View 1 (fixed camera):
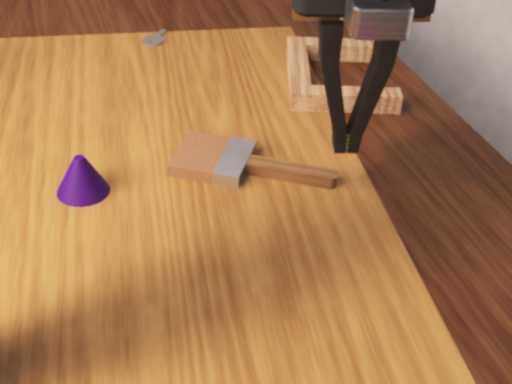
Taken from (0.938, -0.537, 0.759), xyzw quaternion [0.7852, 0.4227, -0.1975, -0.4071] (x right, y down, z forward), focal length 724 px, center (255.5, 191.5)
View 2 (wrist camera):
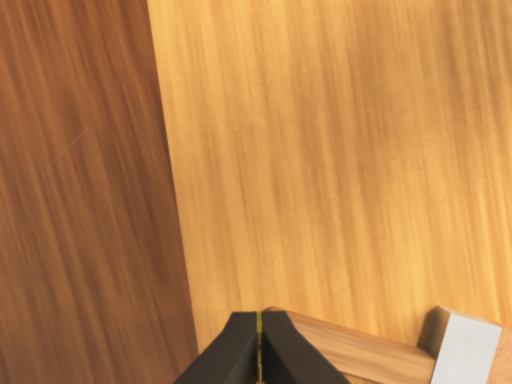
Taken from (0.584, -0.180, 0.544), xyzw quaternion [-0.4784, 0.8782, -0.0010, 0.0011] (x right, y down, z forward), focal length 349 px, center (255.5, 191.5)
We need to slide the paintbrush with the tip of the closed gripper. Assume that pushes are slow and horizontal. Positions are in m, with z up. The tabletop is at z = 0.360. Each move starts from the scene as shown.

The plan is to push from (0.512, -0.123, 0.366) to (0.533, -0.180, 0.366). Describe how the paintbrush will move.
It slides, and turns clockwise by about 25° (seen from above).

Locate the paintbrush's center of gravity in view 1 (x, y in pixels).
(237, 162)

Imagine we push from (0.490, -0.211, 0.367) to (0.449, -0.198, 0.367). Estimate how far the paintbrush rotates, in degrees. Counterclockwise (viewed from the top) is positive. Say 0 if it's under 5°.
19

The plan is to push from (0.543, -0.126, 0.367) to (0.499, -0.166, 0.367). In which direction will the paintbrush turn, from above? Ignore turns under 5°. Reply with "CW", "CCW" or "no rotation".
no rotation

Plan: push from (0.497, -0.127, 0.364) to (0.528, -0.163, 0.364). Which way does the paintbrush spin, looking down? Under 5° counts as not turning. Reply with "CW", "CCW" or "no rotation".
CW

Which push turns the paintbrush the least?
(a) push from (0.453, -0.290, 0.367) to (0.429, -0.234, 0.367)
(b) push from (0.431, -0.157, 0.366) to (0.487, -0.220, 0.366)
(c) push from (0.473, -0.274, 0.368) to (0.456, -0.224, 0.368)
(c)
